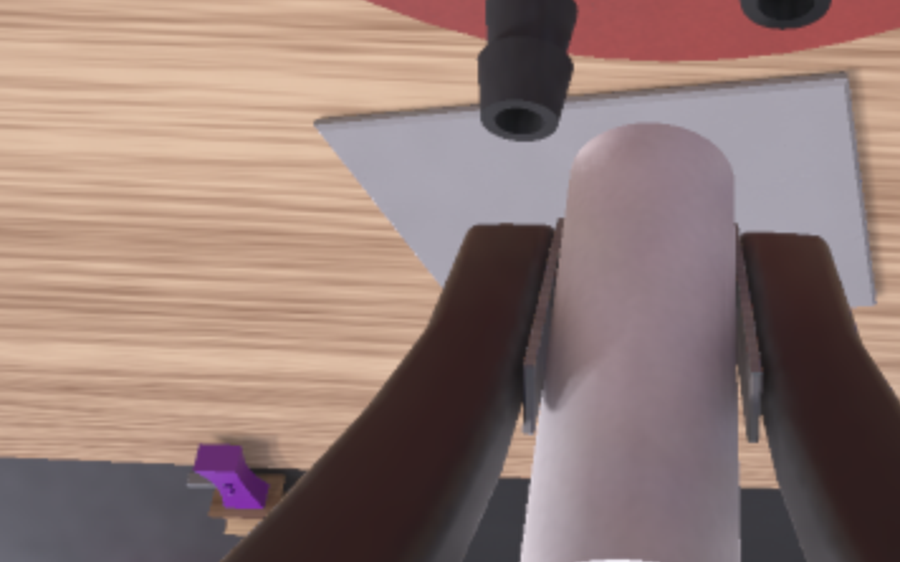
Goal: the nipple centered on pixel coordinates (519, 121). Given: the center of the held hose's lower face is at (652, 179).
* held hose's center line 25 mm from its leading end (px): (635, 485)
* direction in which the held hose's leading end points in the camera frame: [0.04, -0.63, 0.77]
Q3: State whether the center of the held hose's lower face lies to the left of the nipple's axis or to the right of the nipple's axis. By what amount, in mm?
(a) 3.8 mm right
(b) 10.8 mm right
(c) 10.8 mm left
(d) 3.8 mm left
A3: b
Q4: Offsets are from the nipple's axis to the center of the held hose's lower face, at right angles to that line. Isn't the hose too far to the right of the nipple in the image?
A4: Yes
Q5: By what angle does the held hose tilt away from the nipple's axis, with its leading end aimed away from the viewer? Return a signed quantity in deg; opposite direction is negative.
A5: 14
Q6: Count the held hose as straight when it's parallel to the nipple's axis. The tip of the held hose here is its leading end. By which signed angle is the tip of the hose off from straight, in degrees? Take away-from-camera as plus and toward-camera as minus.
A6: +14°
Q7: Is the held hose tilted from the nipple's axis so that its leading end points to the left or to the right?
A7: right
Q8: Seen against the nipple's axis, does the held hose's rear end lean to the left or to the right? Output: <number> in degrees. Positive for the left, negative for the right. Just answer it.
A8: 2
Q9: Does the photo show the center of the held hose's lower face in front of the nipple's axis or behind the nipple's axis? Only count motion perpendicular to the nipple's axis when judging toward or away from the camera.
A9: in front
